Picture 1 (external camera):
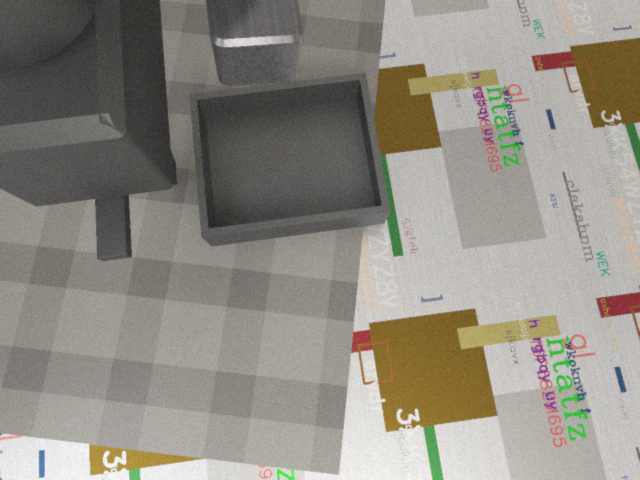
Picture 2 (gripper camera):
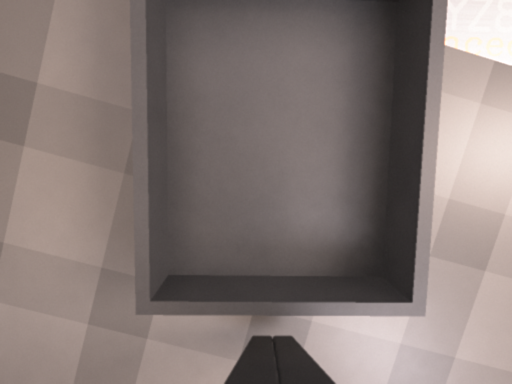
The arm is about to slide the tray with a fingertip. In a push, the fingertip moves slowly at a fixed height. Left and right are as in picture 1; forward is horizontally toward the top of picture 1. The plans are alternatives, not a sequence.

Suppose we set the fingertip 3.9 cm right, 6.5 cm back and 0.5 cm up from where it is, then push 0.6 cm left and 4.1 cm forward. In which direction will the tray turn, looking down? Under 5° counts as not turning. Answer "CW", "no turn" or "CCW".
CW

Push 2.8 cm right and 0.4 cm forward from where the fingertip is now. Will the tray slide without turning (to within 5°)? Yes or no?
Yes

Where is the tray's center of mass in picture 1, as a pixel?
[288, 162]
